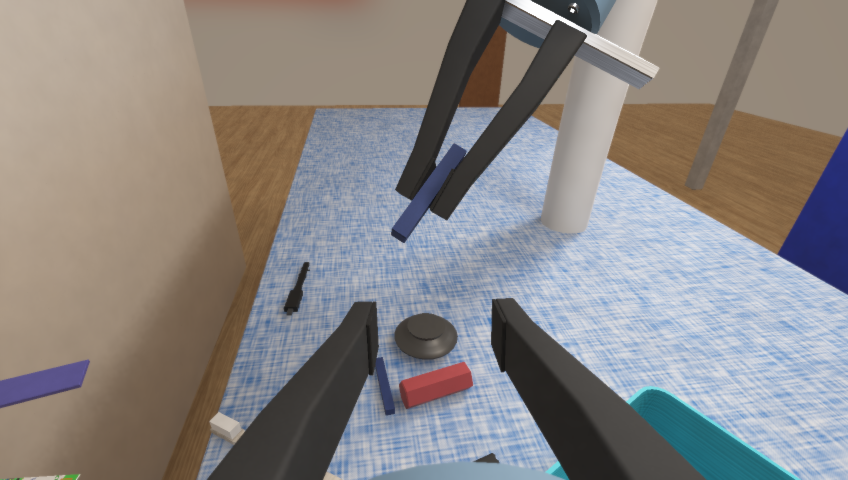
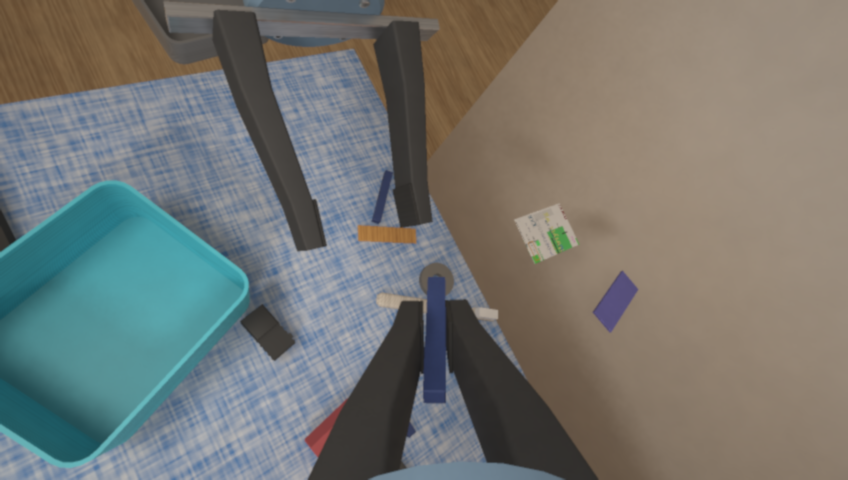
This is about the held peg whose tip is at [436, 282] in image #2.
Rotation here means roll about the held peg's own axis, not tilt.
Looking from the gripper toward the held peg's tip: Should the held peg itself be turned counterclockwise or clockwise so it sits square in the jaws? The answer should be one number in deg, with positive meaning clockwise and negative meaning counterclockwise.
0
